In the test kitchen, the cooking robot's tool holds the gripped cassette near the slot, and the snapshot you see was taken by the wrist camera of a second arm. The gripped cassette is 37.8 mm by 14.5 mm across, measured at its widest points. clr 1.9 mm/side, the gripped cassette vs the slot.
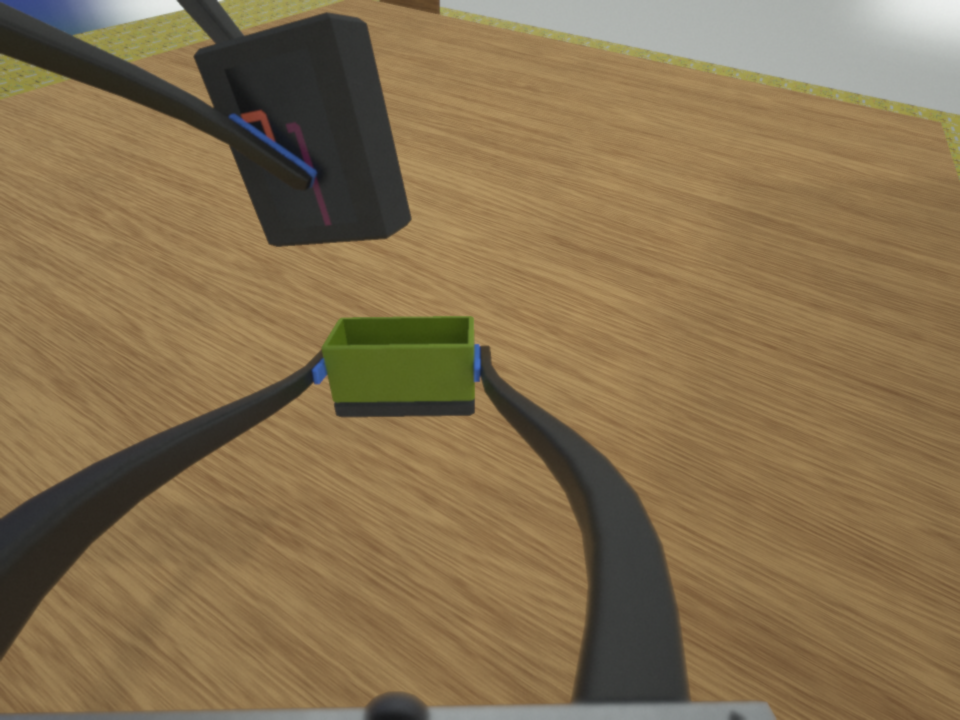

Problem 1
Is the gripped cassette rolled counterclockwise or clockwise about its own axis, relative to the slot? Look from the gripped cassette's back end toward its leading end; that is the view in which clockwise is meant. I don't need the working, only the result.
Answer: clockwise
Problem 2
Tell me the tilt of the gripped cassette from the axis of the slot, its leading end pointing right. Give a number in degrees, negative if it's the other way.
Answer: +8
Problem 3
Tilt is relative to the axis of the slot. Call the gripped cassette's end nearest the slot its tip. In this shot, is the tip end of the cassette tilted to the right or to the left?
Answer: It's tilted to the right.
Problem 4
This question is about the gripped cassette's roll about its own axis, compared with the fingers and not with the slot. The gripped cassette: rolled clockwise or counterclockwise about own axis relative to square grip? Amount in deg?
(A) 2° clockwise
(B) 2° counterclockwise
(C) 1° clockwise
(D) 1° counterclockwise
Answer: B
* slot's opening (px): [402, 330]
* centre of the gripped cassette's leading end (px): [341, 236]
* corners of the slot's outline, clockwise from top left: [342, 318], [469, 317], [468, 343], [327, 345]
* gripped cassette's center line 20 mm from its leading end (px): [316, 158]
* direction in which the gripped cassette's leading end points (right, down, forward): [0.15, 0.85, 0.50]
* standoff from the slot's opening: 29.7 mm
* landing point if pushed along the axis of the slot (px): [357, 332]
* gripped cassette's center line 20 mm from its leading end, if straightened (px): [328, 157]
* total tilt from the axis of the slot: 8°
